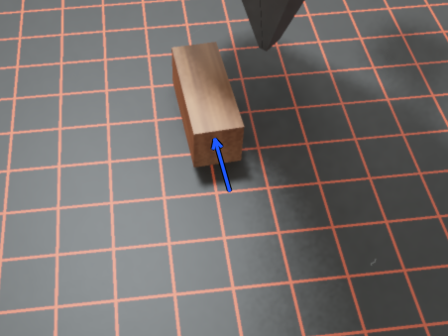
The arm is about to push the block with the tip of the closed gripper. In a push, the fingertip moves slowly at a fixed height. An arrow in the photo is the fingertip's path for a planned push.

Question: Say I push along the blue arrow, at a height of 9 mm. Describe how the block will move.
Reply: It slides along with almost no turn.

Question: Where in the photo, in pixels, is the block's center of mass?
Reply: [205, 102]

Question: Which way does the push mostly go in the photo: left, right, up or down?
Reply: up
